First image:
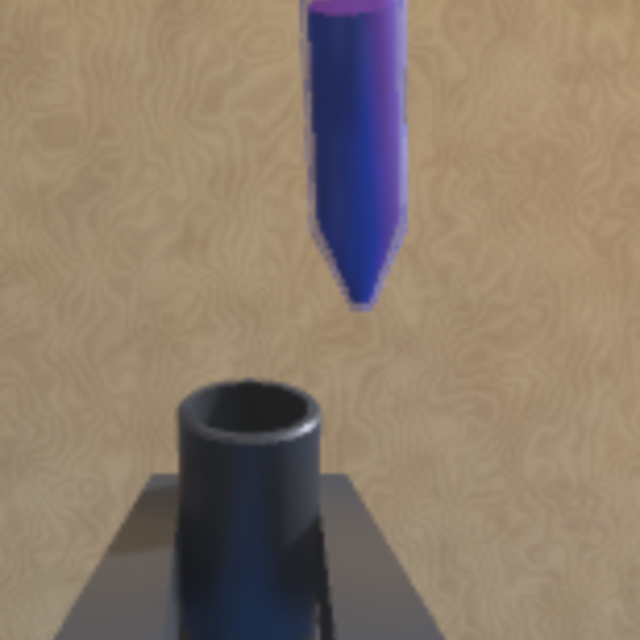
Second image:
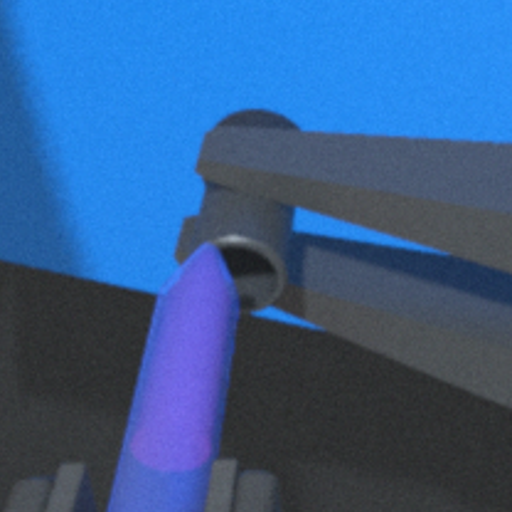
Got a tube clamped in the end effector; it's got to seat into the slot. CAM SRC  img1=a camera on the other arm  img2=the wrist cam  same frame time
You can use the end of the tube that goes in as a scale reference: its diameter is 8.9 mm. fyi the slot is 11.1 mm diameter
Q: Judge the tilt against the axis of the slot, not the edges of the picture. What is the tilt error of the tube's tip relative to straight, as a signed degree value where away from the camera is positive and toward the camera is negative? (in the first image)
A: +2°
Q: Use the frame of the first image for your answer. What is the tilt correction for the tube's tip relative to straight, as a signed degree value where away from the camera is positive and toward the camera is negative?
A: -2°
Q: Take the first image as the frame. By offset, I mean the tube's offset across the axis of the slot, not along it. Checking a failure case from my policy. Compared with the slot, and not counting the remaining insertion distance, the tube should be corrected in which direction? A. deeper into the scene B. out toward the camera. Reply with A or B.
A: B
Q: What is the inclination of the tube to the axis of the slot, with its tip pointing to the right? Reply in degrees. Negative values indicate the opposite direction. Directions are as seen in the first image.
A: 4
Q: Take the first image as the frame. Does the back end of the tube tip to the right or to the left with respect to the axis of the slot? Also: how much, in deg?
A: left, 4°
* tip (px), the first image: (361, 307)
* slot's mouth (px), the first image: (249, 407)
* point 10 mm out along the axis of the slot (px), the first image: (249, 307)
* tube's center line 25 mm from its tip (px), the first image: (352, 40)
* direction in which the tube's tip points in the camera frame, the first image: [0.06, 0.88, 0.46]
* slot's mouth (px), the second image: (236, 278)
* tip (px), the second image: (208, 250)
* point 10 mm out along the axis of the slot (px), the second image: (226, 331)
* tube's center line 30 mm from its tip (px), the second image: (167, 465)
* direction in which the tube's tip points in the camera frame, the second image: [-0.07, -0.61, 0.79]
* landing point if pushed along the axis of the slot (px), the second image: (217, 209)
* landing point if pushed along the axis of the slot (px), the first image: (358, 386)
